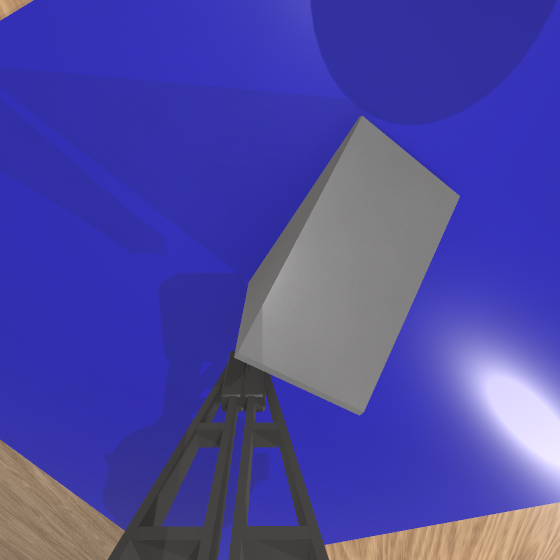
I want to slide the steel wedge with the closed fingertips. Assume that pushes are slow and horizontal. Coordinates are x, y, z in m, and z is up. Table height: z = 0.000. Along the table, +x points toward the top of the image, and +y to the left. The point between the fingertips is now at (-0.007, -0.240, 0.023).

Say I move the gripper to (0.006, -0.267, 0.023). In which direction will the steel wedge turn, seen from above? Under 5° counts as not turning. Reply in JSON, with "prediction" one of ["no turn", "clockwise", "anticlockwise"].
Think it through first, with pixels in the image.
The push goes from (248, 358) to (324, 329).
In the image, it goes mostly right.
The center of mass is at (335, 279). Projected to the push's height, it's at (340, 291).
The push's line passes below the center of mass.
Pushing right, below the center of mass, turns it counterclockwise.
Answer: {"prediction": "anticlockwise"}

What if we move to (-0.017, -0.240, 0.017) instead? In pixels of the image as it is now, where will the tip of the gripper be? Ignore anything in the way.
(251, 366)

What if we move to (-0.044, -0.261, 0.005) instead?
(298, 388)

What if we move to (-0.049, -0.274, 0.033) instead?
(334, 453)

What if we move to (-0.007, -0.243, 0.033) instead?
(253, 378)

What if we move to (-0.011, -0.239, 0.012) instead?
(249, 346)

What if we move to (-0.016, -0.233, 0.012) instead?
(235, 355)
